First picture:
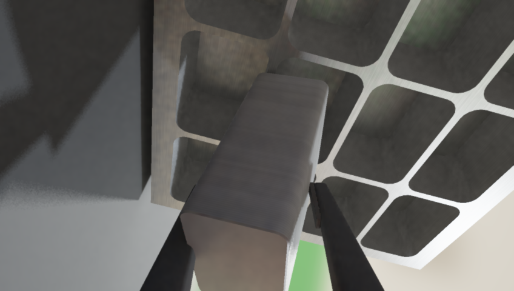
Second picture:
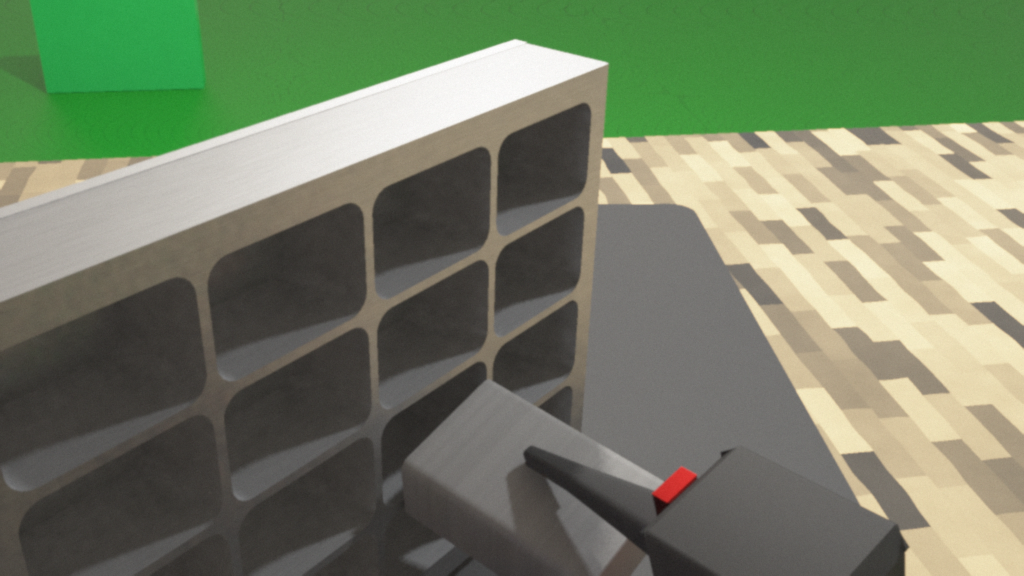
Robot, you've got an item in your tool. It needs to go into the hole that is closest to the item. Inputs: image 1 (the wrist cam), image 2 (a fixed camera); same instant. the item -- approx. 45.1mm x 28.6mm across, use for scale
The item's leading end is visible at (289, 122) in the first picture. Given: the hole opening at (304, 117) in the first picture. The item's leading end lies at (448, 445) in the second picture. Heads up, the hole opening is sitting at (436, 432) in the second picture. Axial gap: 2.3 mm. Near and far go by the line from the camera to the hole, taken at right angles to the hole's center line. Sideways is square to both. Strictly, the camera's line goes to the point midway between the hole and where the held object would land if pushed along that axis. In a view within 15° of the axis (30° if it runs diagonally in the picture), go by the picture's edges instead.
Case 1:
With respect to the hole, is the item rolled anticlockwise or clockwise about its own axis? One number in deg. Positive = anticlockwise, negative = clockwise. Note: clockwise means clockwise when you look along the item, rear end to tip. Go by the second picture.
14
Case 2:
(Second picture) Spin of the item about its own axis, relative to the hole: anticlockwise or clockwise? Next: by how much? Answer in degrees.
anticlockwise, 14 degrees
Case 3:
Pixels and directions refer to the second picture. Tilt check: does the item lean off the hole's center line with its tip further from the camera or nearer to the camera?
nearer
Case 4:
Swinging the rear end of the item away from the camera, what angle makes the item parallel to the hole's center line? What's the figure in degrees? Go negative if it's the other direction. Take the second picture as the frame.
-7
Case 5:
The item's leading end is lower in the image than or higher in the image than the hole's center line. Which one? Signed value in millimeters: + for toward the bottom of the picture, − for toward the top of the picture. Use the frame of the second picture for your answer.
2.0
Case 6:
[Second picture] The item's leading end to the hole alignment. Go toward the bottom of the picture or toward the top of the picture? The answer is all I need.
up
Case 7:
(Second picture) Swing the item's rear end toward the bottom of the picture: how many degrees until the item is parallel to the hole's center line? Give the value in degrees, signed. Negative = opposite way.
-5
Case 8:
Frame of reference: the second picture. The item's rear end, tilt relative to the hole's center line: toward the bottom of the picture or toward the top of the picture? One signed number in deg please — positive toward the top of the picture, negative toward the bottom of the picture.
-5
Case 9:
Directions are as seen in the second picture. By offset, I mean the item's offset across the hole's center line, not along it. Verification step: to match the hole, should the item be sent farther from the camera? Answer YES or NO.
NO
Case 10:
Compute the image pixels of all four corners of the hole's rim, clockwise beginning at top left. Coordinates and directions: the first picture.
(281, 53), (369, 77), (322, 167), (252, 149)
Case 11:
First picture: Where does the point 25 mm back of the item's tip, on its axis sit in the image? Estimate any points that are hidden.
(274, 162)
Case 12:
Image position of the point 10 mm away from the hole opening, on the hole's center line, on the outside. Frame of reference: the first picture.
(303, 132)
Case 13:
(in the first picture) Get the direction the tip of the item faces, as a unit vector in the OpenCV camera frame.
[0.28, -0.65, 0.71]
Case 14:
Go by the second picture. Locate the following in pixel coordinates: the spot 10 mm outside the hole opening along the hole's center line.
(460, 444)
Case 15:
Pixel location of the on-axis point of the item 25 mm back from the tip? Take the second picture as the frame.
(509, 483)
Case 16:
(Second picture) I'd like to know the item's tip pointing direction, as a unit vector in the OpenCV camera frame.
[-0.80, -0.42, 0.43]
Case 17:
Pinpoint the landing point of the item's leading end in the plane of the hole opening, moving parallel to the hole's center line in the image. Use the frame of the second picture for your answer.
(442, 442)
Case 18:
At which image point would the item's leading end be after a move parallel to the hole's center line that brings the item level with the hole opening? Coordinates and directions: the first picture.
(289, 119)
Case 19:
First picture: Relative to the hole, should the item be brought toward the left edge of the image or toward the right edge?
It should be brought toward the right edge.
